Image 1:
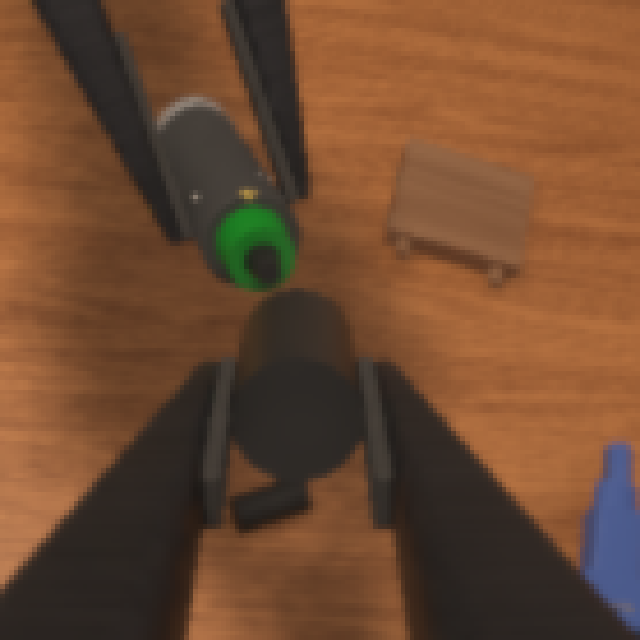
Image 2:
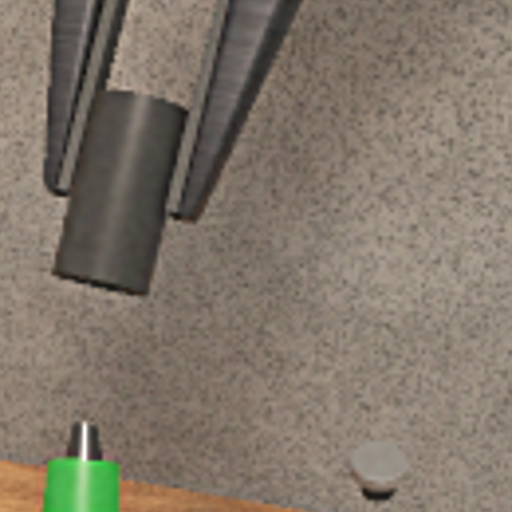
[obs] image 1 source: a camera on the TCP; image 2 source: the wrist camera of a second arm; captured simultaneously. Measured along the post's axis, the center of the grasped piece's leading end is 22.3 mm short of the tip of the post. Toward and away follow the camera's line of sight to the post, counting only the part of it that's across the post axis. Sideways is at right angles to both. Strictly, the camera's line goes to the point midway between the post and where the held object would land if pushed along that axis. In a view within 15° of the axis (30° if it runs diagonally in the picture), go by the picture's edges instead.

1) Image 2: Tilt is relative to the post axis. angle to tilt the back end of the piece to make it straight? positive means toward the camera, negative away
-11°
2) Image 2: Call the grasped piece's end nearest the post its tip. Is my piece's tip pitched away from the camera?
Yes.
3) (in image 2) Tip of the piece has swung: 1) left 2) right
1
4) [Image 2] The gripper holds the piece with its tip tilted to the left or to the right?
The tip is tilted to the left.
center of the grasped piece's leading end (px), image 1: (297, 341)
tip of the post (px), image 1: (270, 273)
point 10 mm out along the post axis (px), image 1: (284, 299)
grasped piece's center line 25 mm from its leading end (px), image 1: (297, 406)
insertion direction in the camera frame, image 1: [-0.24, -0.48, 0.84]
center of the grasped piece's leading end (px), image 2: (99, 285)
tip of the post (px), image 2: (85, 425)
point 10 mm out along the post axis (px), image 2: (88, 360)
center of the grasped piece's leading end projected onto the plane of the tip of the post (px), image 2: (92, 426)
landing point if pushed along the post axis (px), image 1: (264, 281)
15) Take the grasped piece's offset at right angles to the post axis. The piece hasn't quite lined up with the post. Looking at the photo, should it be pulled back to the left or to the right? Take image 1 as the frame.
It should be pulled back to the right.
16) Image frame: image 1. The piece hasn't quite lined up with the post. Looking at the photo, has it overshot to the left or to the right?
It has overshot to the left.
